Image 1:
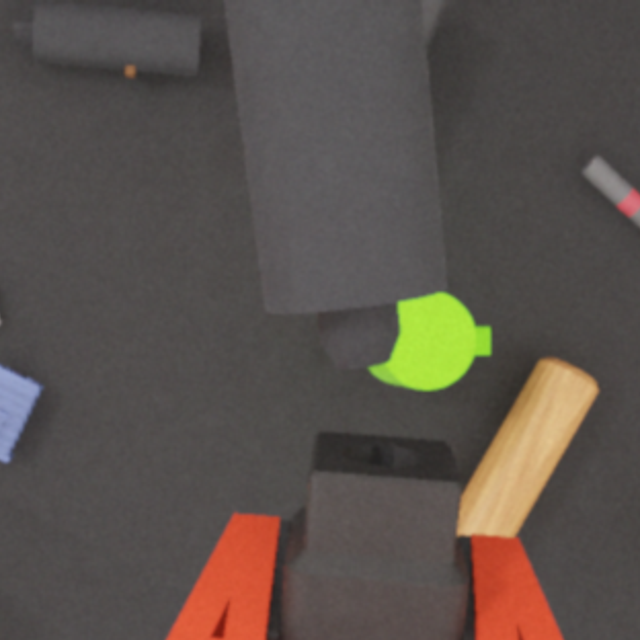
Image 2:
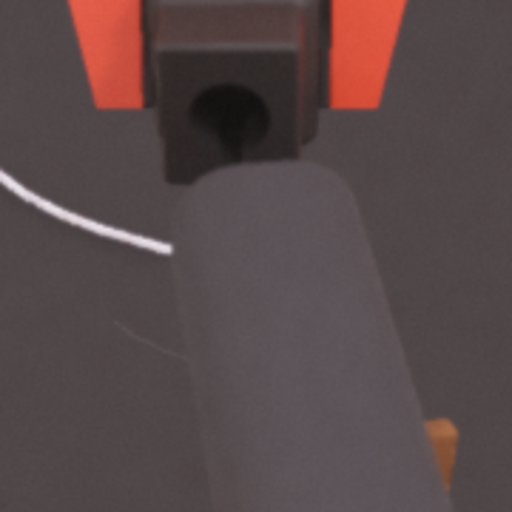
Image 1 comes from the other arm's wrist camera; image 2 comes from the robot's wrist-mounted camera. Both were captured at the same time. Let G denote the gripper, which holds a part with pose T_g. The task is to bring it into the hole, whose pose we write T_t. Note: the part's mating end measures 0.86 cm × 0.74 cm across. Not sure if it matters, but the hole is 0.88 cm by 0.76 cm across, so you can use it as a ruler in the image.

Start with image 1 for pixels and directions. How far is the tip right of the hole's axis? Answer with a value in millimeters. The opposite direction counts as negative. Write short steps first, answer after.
Tip at [363, 363], hole at [384, 455]
Gap along the axis ≈ 7.8 mm
Pushed straight in, it lands at [356, 445]
Its miss has a component of 29.0 px left
Scale that way ≈ 10.92 px/mm
Offset = 29.0 / 10.92 = 2.7 mm
=> -2.7
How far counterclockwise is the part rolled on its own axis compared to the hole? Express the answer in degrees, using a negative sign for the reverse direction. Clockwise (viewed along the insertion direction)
-3
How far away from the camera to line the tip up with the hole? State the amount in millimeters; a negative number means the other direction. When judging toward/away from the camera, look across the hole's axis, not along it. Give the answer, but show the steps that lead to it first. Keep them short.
Image 1: tip at [363, 363], hole at [384, 455]
Image 2: tip at [252, 195], hole at [228, 119]
Let g be the gap along the axis, d the offset away from image 1's camera, and s the offset to the right in image 1
s ≈ -2.7 mm
In image 1 it looks 8.2 mm out along the axis: 0.97 g + 0.25 d = 8.2
In image 2 it looks 6.4 mm out along the axis: 0.57 g + 0.82 d + 0.07 s = 6.4
Solving: g = 7.8 mm, d = 2.6 mm
=> -2.6
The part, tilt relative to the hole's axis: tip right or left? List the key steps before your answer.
Tip at [363, 363]
20 mm back along its center line: [338, 135]
If it were straight, that would be at [383, 133]
The difference has a component of 45.3 px left
At about 11.61 px/mm, that's 45.3 / 11.61 = 3.9 mm
Its rear end leans asin(3.9 / 20) = 11° that way, so its tip points right
=> right
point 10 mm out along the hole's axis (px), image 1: [394, 345]
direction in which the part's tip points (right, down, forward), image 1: [0.13, 0.95, 0.28]
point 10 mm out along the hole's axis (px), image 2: [221, 184]
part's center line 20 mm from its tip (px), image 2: [287, 341]
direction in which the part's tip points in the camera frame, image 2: [-0.10, -0.71, 0.70]
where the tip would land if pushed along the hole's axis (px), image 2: [257, 144]
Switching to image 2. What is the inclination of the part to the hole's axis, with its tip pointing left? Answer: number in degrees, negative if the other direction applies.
11
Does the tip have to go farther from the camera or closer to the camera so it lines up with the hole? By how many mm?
2.5 mm closer
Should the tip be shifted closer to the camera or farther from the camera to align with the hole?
closer
